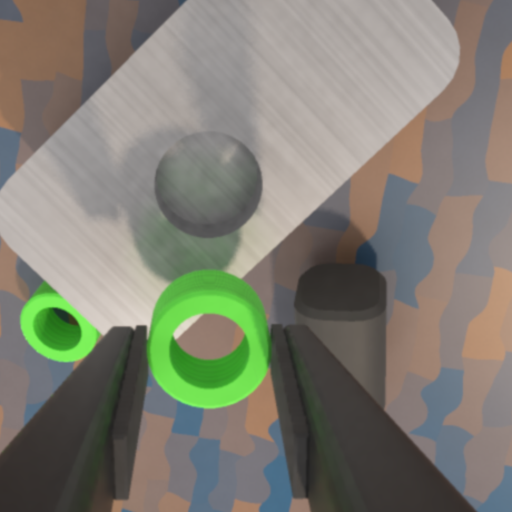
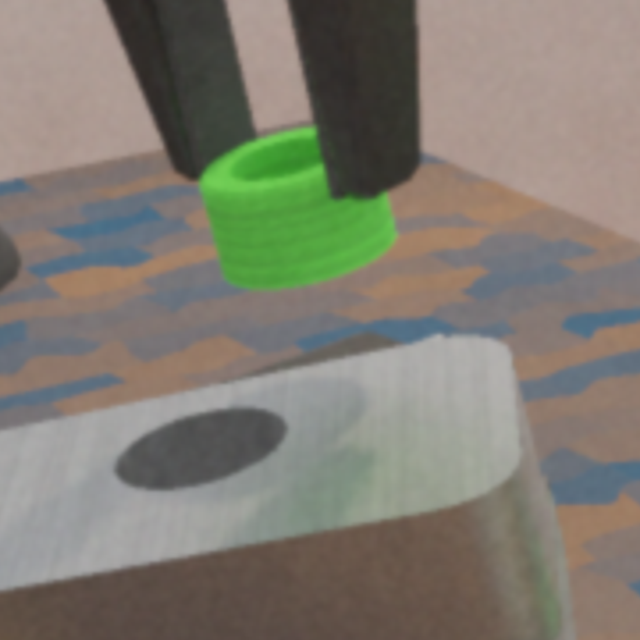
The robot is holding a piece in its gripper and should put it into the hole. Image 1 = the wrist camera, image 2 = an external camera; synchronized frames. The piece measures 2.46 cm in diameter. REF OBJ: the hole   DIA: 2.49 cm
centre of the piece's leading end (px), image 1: (208, 324)
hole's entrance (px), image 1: (208, 185)
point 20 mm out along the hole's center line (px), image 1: (211, 202)
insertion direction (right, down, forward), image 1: [-0.02, -0.20, 0.98]
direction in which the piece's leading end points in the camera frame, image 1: [0.00, -0.21, 0.98]
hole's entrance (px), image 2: (199, 447)
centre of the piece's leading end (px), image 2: (308, 252)
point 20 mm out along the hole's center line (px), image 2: (161, 322)
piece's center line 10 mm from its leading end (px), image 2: (292, 188)
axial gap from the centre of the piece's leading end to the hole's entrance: 18.1 mm
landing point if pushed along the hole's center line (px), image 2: (339, 365)
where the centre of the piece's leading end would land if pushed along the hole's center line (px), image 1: (206, 298)

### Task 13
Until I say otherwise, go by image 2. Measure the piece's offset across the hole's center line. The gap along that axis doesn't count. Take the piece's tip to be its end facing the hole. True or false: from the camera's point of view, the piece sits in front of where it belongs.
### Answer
False

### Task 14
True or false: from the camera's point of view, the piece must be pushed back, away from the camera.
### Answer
False

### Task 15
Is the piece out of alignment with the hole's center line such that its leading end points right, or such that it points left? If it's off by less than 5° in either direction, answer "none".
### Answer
none

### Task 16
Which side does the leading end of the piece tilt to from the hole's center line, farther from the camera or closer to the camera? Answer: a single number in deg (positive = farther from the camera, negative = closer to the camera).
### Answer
1

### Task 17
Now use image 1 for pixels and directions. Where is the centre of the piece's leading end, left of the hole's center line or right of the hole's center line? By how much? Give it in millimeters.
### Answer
left, 0.4 mm

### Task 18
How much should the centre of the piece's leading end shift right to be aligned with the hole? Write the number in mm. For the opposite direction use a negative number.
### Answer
0.4
